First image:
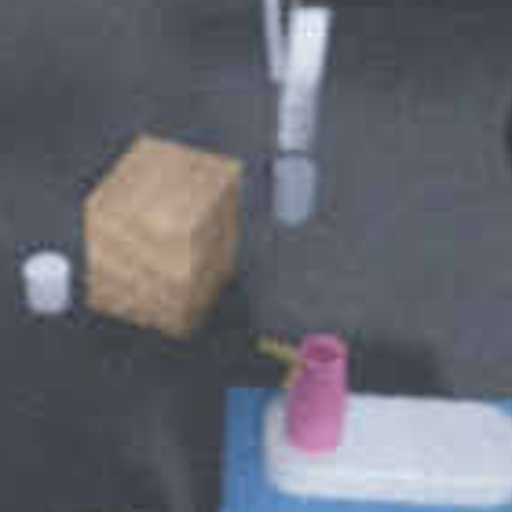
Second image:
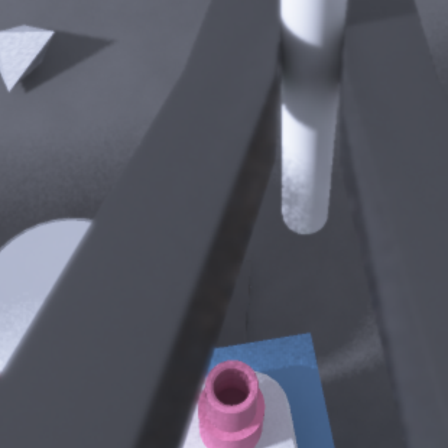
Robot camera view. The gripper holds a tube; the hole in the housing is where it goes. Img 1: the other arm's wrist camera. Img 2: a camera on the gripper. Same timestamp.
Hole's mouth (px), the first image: [323, 350]
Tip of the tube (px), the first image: [293, 140]
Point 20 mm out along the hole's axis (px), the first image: [330, 295]
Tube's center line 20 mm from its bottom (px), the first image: [302, 75]
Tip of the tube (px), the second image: [305, 213]
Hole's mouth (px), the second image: [232, 385]
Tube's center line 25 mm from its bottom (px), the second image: [307, 148]
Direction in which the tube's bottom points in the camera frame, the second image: [-0.02, 0.52, 0.85]
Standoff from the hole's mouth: 57.8 mm
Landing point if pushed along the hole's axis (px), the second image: [287, 326]
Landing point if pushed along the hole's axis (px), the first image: [279, 310]

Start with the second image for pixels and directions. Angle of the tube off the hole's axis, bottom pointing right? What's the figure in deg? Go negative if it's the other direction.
3.1

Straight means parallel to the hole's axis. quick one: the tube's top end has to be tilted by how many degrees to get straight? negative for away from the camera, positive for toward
-2.5°

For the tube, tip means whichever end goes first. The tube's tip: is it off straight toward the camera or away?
Away, by 2.5°.

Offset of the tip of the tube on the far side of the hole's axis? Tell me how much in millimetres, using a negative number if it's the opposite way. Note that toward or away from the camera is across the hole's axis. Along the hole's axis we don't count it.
15.6

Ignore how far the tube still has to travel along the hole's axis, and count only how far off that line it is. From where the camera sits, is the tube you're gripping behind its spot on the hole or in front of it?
Behind

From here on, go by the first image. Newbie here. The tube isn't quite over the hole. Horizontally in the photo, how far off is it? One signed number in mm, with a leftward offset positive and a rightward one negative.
+13.1 mm

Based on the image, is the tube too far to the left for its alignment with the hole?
Yes
